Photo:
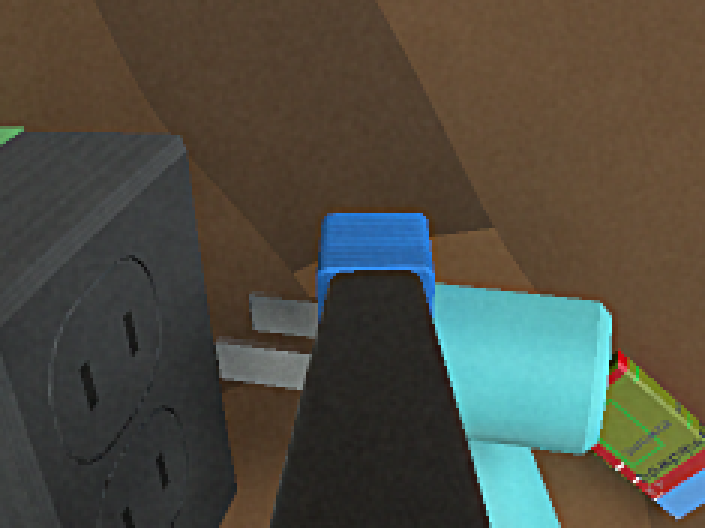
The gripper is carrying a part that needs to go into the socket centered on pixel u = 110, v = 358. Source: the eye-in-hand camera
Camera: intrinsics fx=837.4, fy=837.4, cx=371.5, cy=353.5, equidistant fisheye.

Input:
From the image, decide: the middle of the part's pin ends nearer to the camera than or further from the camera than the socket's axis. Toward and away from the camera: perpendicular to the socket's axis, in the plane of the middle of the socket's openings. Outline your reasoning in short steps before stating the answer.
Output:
Tip at (235, 332), socket at (110, 358)
Gap along the axis ≈ 13.3 mm
Pushed straight in, it lands at (155, 322)
Its miss has a component of 39.6 px further from the camera
Scale that way ≈ 3.17 px/mm
Offset = 39.6 / 3.17 = 12.5 mm
Final answer: Further

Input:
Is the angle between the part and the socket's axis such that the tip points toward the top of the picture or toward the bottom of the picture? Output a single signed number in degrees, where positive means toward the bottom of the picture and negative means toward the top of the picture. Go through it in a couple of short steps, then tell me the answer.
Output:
Tip at (235, 332)
50 mm back along its center line: (577, 375)
If it were straight, that would be at (577, 378)
The difference has a component of 2.9 px toward the top of the picture
At about 7.32 px/mm, that's 2.9 / 7.32 = 0.4 mm
Its tail end leans asin(0.4 / 50) = 0° that way
Final answer: 0

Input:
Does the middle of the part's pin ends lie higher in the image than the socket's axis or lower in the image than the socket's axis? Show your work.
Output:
Tip at (235, 332), socket at (110, 358)
Gap along the axis ≈ 13.3 mm
Pushed straight in, it lands at (155, 322)
Its miss has a component of 42.1 px toward the top of the picture
Scale that way ≈ 6.81 px/mm
Offset = 42.1 / 6.81 = 6.2 mm
Final answer: Higher
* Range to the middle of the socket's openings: 11.9 cm
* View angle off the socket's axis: 60°
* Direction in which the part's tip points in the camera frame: [-0.96, -0.12, 0.24]
